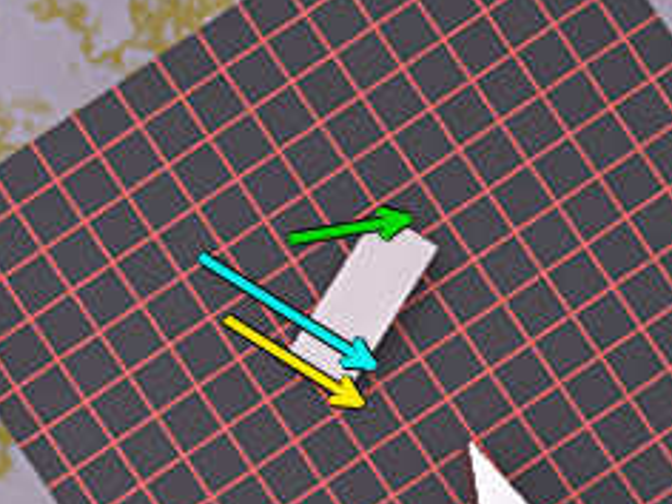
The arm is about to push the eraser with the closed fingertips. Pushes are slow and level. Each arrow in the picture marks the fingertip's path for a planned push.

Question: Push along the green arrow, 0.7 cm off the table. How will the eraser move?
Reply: It slides, and turns clockwise by about 25° (seen from above).

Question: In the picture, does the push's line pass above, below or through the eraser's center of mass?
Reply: Above it

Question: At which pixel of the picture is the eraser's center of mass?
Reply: (360, 305)
